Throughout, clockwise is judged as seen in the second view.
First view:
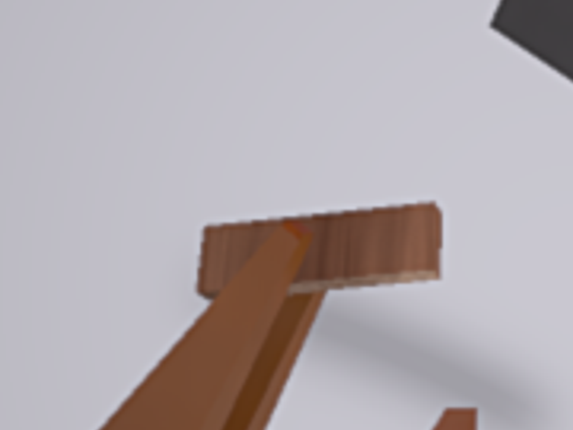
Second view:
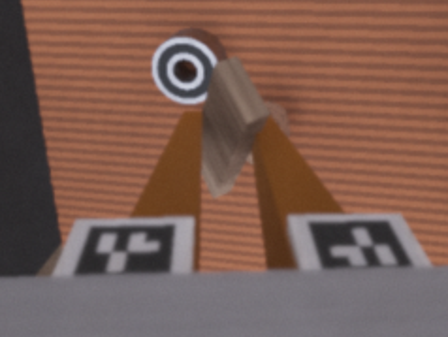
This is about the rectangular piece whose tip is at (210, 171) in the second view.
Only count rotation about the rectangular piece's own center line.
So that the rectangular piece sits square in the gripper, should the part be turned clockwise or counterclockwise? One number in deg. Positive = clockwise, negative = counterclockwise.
26

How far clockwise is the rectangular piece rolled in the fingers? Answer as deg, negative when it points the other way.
-26
